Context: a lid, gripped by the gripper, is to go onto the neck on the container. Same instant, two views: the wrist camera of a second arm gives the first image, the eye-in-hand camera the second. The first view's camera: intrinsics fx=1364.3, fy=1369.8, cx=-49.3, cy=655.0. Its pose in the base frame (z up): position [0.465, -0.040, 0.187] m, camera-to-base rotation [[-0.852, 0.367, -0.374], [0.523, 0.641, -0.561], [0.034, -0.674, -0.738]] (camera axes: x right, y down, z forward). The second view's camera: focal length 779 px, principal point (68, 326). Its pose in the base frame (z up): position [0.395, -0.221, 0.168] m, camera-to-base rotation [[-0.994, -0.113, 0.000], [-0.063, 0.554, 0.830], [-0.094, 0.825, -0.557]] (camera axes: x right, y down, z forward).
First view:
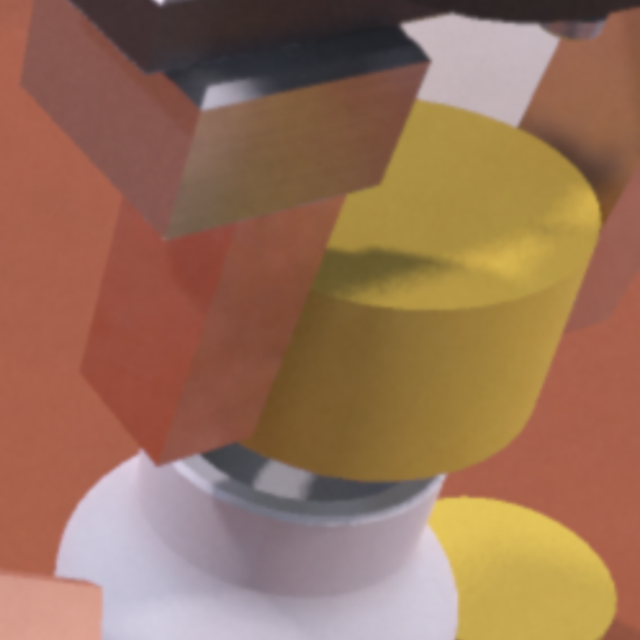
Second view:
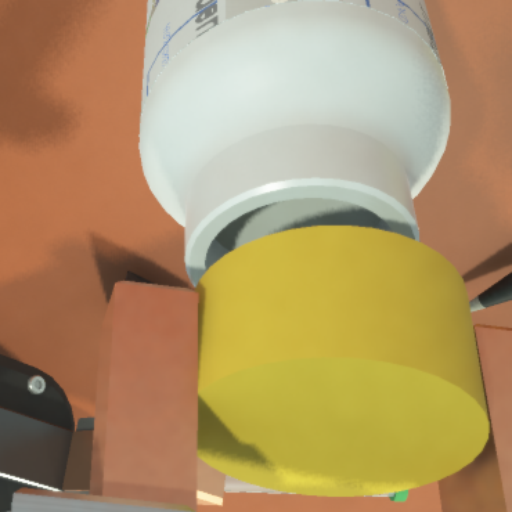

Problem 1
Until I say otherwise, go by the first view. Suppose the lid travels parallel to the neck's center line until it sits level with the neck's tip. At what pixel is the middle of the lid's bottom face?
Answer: (334, 419)

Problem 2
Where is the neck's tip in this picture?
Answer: (299, 419)

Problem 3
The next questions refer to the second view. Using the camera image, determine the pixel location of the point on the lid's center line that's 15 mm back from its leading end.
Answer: (325, 396)

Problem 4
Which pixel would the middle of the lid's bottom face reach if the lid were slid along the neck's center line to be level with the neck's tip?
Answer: (318, 272)

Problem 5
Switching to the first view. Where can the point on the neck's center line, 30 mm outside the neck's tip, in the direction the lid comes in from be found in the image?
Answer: (364, 182)

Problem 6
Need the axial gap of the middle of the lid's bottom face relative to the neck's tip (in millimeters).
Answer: 7.8

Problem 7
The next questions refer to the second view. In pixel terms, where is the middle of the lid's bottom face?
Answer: (322, 312)

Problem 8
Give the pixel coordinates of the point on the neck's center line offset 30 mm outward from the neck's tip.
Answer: (314, 433)

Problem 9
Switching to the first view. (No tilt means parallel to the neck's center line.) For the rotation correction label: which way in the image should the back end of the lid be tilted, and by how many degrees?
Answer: Right, 2°

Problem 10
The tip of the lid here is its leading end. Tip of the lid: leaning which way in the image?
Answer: Right

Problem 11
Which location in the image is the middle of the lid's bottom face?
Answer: (351, 363)

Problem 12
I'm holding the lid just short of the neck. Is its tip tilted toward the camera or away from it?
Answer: Away from the camera.

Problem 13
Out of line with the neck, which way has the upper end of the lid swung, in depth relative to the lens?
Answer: Toward the lens

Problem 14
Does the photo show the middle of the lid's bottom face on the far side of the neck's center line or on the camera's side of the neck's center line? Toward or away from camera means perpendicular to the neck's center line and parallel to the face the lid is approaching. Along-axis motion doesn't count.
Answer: far side

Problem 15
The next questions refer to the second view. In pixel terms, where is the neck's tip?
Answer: (298, 262)

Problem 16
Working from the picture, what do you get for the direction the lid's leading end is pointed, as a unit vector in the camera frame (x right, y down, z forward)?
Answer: [0.16, -0.81, 0.56]

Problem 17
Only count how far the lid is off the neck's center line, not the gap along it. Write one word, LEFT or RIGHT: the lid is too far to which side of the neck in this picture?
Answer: RIGHT
